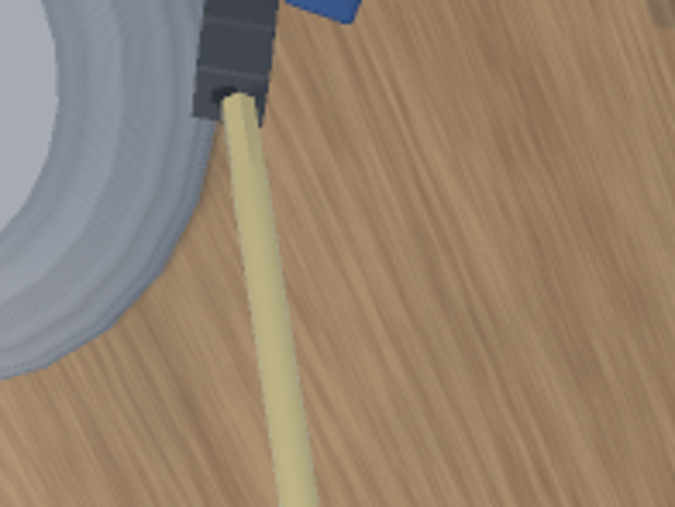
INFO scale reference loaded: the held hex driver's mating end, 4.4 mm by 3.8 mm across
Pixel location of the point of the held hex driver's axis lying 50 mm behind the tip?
(294, 474)
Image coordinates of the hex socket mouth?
(229, 99)
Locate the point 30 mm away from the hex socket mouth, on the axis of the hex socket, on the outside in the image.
(203, 316)
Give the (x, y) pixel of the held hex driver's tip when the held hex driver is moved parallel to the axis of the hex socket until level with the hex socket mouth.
(239, 85)
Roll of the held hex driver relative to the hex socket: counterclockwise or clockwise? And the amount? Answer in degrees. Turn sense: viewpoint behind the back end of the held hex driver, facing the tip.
Unclear from this view: somewhere between 5° clockwise and 30° counterclockwise. I'd look again from closer, or from another side.
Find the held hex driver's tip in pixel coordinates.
(237, 102)
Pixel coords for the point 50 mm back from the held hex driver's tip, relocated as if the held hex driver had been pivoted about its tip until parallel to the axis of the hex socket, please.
(191, 480)
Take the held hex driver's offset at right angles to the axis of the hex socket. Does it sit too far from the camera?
No.
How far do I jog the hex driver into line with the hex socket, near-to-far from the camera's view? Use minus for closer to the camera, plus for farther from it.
+3 mm
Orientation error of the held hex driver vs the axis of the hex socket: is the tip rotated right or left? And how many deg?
Left, 13°
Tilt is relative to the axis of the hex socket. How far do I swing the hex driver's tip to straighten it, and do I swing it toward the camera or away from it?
3°, toward the camera
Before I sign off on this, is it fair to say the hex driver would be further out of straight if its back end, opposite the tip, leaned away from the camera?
No
